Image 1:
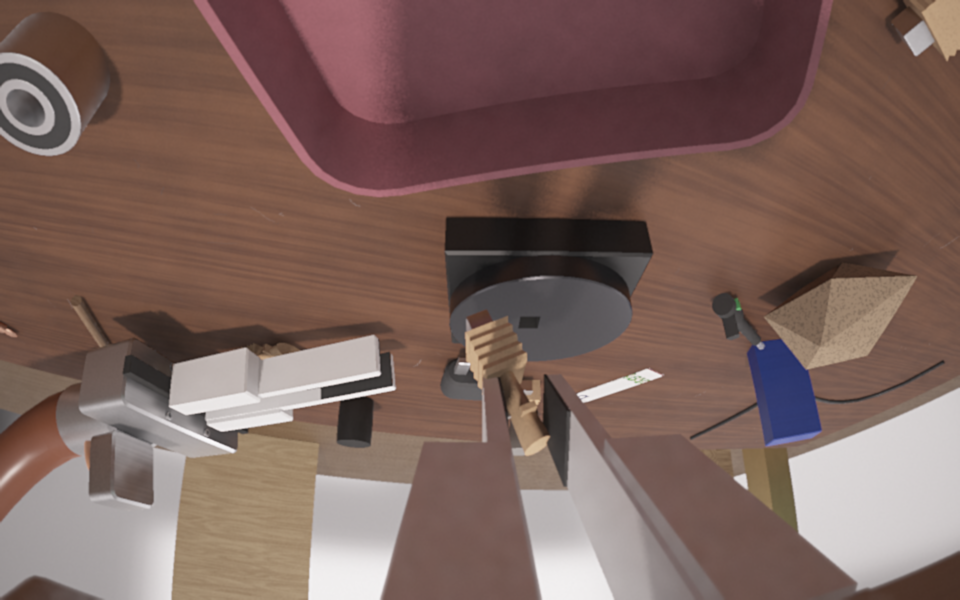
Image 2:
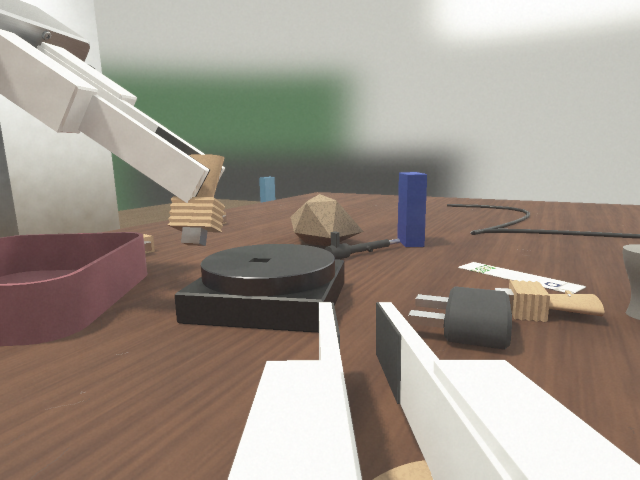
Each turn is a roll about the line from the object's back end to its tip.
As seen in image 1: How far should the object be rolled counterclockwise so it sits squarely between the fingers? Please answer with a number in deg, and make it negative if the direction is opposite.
0
